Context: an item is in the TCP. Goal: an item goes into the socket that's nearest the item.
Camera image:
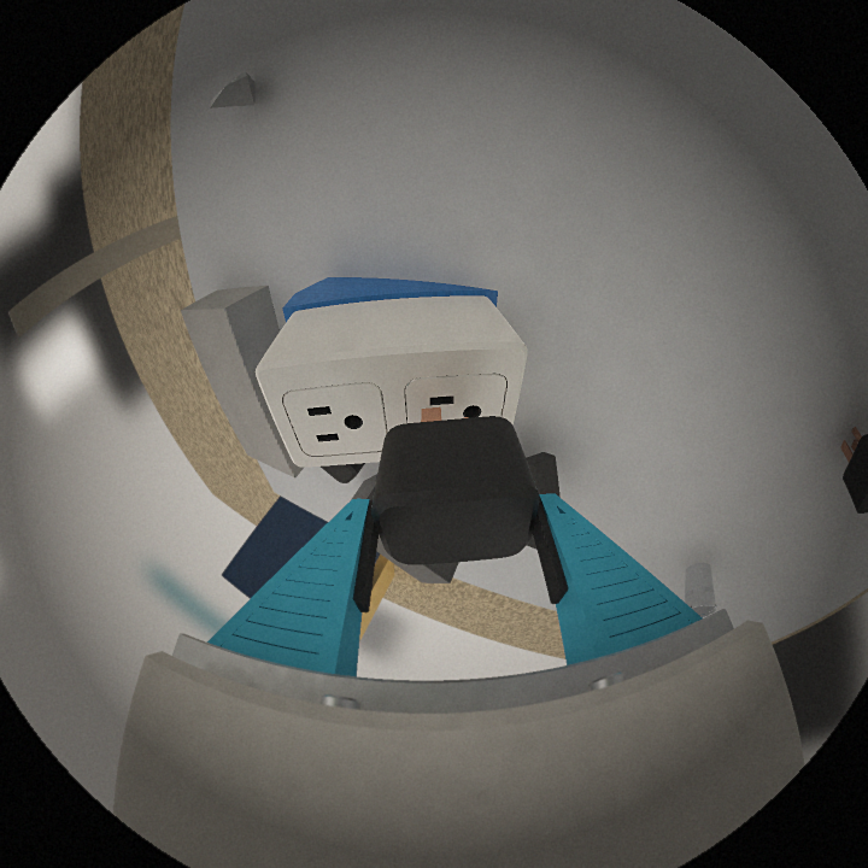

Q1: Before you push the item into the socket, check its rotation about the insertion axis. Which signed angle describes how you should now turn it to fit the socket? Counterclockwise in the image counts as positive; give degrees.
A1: -4.8°
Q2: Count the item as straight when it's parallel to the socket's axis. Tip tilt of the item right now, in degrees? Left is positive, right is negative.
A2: -3.8°
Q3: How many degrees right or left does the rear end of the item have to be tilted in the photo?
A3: 3.8° right.
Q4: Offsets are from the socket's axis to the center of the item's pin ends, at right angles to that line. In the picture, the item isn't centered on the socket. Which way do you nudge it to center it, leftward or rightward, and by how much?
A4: Rightward, 3.4 mm
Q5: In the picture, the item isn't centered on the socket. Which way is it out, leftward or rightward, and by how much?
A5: Leftward, 3.4 mm
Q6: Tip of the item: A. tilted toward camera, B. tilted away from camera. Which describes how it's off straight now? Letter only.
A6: B
